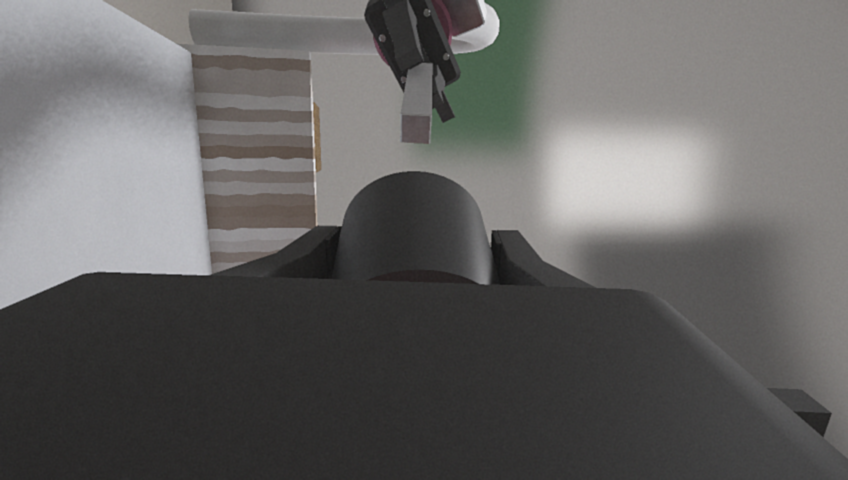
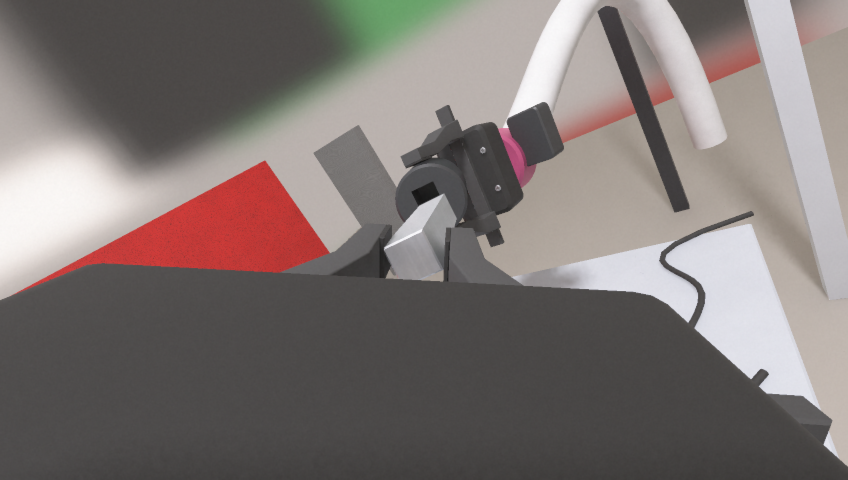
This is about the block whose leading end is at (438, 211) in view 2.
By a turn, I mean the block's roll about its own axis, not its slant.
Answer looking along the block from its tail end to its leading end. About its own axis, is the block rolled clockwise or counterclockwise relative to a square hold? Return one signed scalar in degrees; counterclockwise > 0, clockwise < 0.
29
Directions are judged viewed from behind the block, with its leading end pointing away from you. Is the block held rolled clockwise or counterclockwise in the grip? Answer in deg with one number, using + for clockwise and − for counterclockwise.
-29
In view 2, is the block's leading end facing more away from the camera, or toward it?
away
